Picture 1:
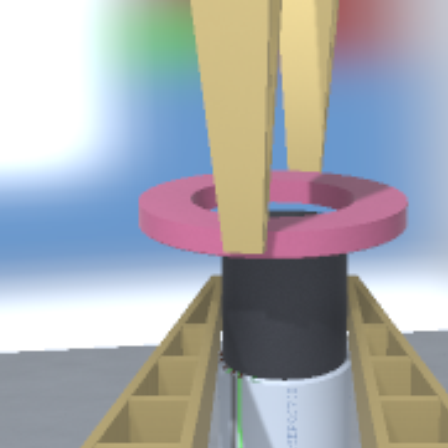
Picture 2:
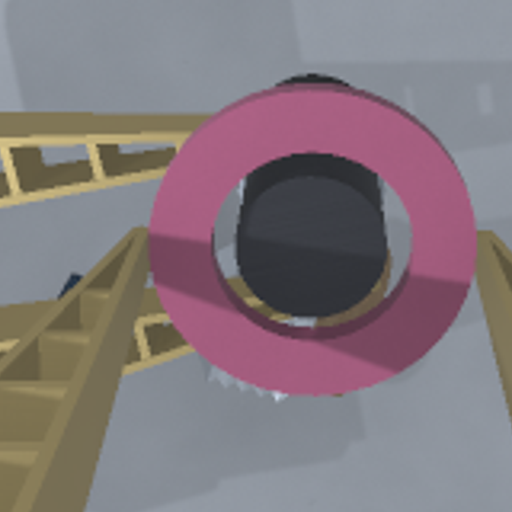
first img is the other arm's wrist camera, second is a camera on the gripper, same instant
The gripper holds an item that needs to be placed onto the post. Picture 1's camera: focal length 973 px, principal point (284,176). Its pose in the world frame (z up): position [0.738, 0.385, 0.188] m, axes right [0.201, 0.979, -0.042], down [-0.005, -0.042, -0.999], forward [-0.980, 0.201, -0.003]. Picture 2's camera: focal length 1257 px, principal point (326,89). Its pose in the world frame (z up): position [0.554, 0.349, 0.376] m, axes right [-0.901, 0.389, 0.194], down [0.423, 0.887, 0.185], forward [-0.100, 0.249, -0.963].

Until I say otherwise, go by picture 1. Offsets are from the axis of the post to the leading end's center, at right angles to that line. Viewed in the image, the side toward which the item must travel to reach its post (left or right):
Right

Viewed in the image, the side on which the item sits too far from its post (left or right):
Left

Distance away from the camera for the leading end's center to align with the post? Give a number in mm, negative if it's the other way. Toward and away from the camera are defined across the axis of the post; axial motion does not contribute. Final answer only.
-1
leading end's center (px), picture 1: (273,221)
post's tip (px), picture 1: (284,225)
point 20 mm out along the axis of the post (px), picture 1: (284,126)
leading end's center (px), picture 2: (312,236)
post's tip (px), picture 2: (311,248)
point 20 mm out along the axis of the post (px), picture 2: (310,299)
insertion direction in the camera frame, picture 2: [-0.01, -0.27, 0.96]
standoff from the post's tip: 1 mm
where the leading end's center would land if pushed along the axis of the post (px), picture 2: (312,235)
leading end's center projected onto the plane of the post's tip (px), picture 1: (273,224)
